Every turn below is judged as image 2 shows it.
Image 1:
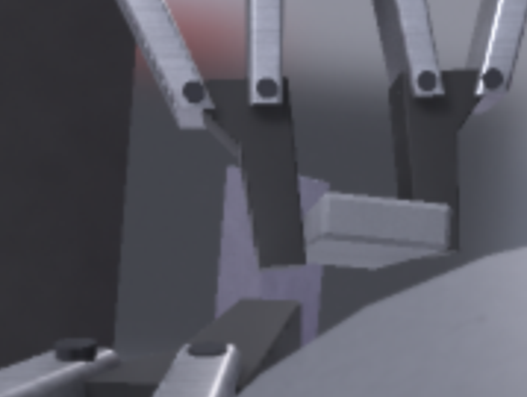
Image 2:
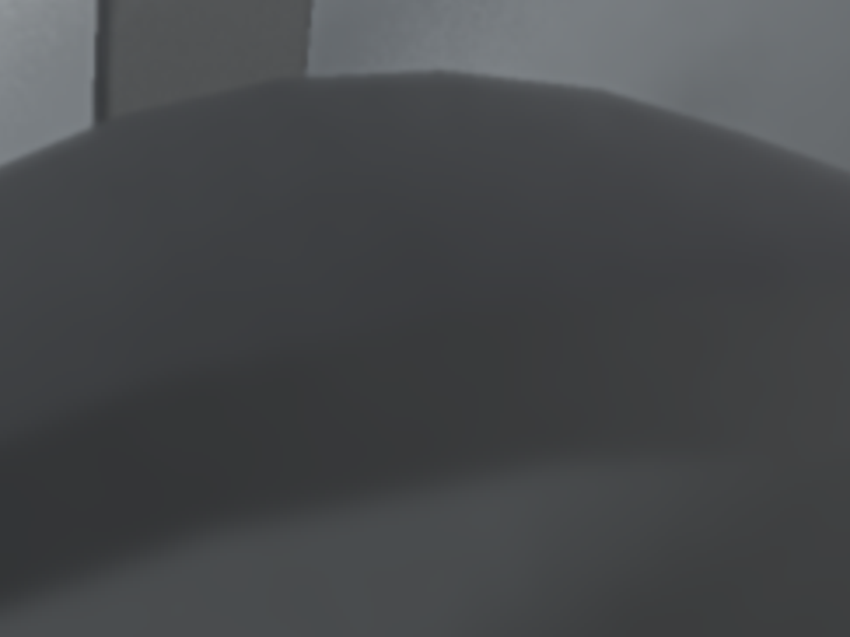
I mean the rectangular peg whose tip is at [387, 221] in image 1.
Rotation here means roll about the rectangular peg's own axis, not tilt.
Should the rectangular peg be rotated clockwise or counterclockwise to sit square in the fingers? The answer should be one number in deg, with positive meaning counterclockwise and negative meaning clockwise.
-10
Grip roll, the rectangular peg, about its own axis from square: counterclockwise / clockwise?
Counterclockwise
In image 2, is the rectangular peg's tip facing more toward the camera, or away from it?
Away
